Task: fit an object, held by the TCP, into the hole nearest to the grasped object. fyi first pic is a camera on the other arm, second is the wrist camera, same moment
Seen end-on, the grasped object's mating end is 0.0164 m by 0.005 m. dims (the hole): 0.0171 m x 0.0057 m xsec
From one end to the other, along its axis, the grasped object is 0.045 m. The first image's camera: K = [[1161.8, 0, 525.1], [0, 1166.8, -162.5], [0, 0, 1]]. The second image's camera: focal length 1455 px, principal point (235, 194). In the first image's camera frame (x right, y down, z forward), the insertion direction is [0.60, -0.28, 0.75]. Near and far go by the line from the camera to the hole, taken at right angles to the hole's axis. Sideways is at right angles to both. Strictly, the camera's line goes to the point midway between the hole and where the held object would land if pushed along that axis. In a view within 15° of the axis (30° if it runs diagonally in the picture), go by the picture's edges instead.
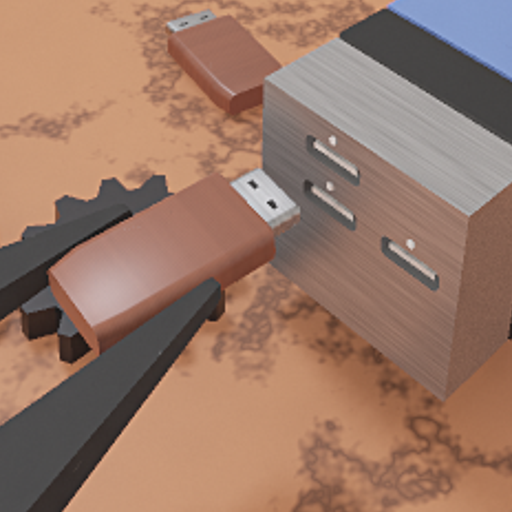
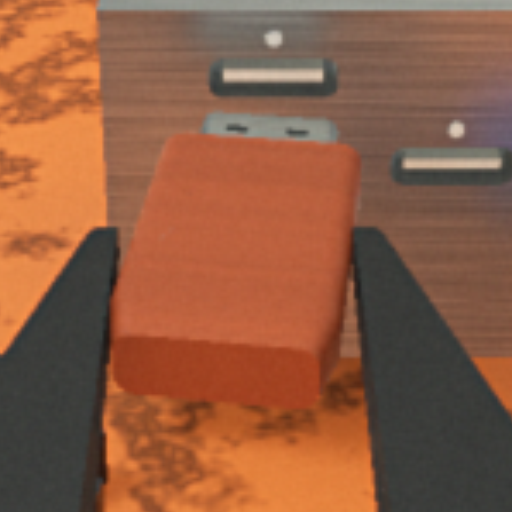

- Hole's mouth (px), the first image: (332, 160)
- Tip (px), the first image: (278, 194)
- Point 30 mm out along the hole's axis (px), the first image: (224, 232)
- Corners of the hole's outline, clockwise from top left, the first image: (306, 131), (361, 169), (359, 189), (305, 151)
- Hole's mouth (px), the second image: (273, 78)
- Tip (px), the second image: (270, 132)
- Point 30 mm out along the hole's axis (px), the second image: (279, 188)
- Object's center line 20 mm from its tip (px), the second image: (249, 224)
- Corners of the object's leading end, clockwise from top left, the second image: (204, 110), (338, 119), (337, 154), (204, 144)
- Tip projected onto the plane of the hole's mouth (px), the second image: (268, 81)
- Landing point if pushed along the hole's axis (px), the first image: (330, 160)
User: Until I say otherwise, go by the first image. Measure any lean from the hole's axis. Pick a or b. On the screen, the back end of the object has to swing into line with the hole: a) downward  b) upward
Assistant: a
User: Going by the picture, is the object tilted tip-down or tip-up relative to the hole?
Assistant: tip-down
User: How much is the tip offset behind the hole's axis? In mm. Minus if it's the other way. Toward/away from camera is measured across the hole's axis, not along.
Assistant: 0.8
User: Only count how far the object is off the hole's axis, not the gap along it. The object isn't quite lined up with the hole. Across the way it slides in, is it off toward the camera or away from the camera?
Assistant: away
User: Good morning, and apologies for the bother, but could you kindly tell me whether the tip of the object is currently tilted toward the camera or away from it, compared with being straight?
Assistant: Toward
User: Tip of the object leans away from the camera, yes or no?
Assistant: No
